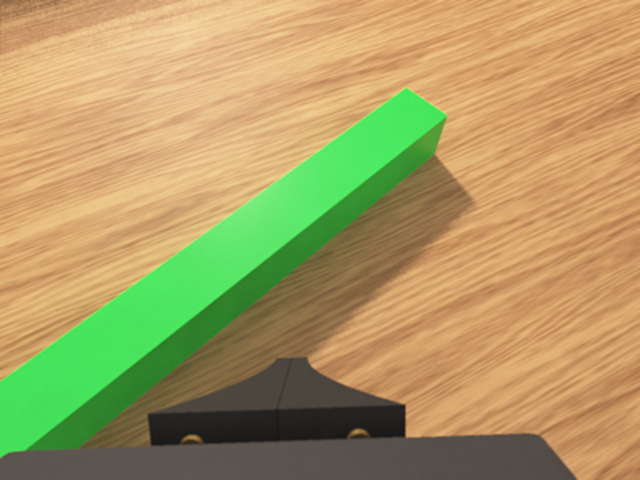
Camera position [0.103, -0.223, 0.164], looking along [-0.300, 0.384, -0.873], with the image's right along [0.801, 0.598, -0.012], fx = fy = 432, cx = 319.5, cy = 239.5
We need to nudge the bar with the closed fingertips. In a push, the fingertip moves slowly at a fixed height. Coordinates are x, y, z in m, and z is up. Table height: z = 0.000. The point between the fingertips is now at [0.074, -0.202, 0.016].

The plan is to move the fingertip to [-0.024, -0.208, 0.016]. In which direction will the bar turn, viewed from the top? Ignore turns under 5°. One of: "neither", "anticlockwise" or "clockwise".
clockwise
